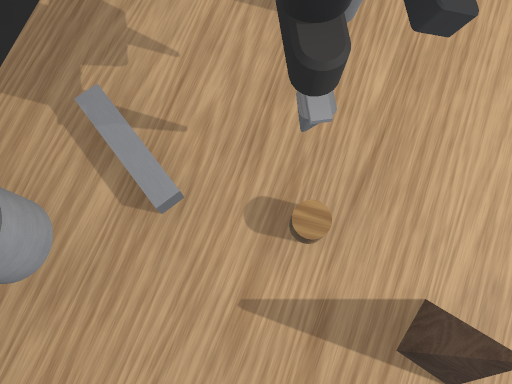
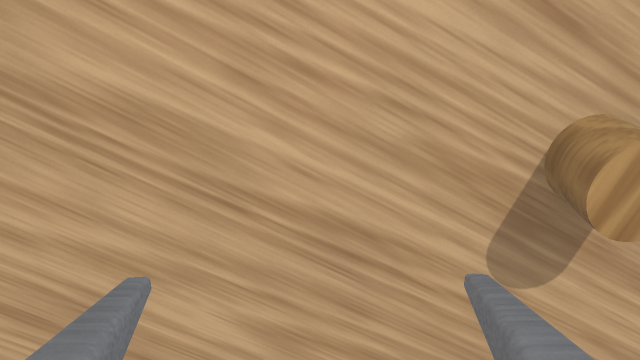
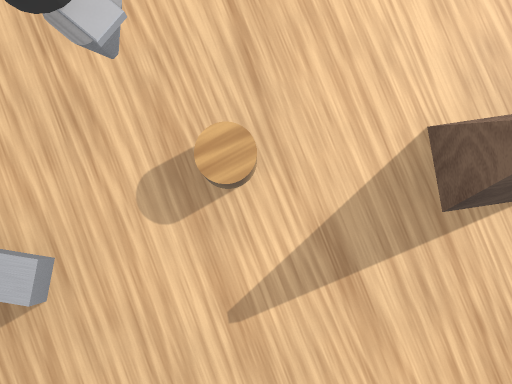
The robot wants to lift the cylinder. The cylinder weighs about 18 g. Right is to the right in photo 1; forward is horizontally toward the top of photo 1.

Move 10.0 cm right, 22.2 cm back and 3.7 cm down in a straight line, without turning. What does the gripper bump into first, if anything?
Nothing
